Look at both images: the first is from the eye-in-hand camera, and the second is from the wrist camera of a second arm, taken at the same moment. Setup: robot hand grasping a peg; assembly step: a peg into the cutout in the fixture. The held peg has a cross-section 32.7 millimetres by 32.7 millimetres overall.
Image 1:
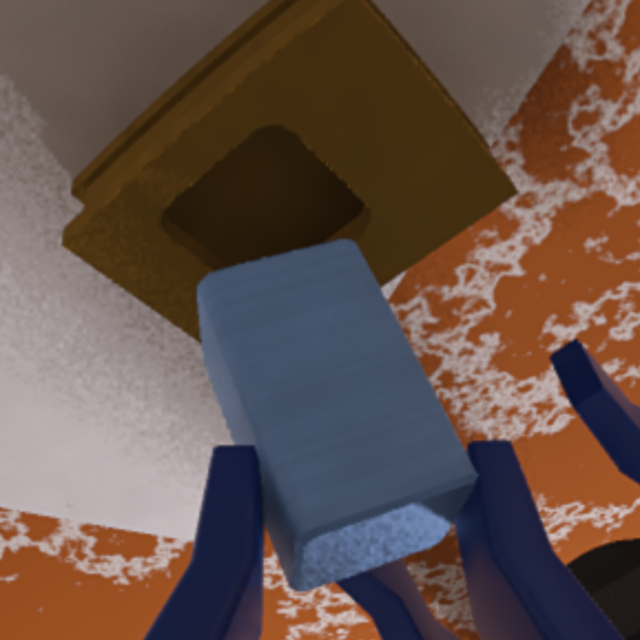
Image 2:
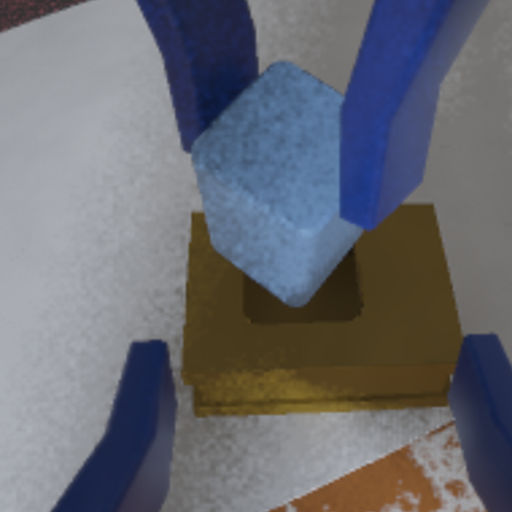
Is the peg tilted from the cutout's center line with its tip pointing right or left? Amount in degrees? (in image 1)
Left, 12°
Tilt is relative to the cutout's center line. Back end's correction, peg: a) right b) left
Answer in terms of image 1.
b
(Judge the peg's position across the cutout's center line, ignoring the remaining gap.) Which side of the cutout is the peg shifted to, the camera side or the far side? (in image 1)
The far side, 5 mm.
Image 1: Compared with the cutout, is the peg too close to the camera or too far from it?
Too far
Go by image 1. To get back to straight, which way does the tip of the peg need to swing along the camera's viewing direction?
Away from the camera
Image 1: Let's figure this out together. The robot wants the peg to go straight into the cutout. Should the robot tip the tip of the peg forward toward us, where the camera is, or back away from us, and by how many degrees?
Back away from us, 15 degrees.
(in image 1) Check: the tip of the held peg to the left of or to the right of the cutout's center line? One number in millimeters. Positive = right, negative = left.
-1
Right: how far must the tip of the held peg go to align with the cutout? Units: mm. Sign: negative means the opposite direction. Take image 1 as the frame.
1
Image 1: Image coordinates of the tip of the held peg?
(274, 302)
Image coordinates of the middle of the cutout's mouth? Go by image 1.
(267, 220)
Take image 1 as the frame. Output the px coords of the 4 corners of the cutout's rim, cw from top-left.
(150, 223), (275, 116), (380, 221), (261, 309)
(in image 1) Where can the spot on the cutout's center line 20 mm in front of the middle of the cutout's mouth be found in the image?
(276, 275)
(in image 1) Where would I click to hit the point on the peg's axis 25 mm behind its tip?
(319, 402)
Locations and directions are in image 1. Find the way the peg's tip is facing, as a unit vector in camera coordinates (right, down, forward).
[-0.36, -0.84, 0.41]
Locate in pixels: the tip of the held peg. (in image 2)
(287, 235)
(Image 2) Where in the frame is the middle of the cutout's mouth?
(301, 273)
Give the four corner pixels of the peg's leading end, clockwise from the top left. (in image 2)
(278, 168), (362, 228), (297, 308), (212, 244)
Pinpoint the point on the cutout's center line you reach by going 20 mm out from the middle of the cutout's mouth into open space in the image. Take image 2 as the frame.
(301, 231)
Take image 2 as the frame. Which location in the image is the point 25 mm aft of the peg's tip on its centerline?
(290, 198)
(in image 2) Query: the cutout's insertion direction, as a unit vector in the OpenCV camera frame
[0.04, 0.53, 0.85]
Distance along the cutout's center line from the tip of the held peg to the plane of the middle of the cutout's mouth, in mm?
22 mm
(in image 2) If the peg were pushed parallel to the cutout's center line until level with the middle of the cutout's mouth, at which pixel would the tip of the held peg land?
(289, 282)
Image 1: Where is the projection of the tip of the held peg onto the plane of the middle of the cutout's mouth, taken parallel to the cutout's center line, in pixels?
(264, 240)
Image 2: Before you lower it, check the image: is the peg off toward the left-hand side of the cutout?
Yes
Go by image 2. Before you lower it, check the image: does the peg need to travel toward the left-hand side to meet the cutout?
No
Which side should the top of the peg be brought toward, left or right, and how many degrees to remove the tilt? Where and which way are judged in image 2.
Left, 2°
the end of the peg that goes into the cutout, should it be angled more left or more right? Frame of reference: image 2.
right
